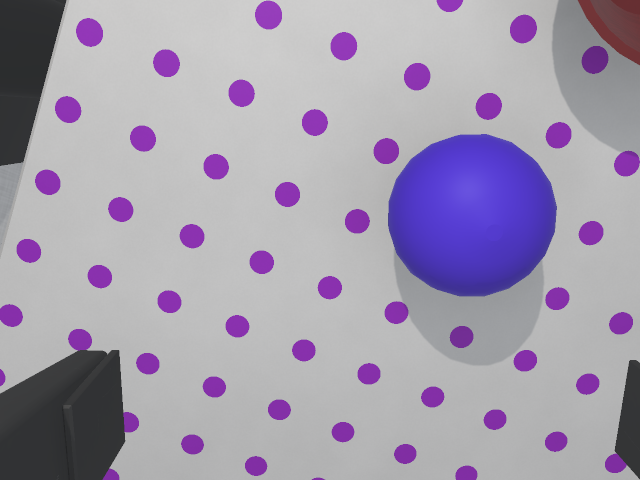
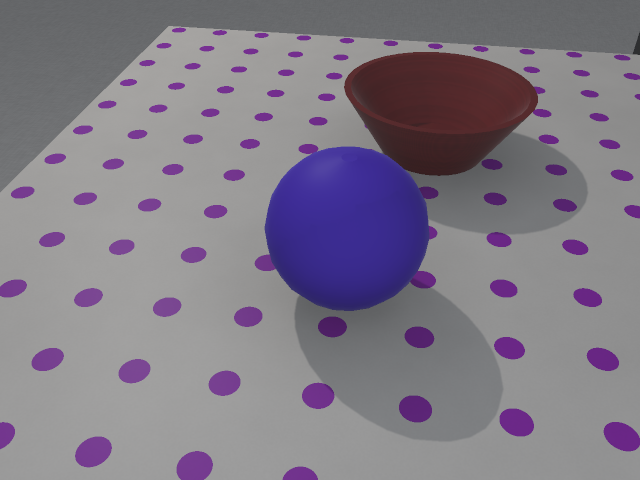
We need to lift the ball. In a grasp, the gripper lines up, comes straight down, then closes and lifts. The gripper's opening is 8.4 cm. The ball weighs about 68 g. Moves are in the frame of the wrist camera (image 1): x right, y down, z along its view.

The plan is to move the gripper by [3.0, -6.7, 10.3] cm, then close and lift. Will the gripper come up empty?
Yes.
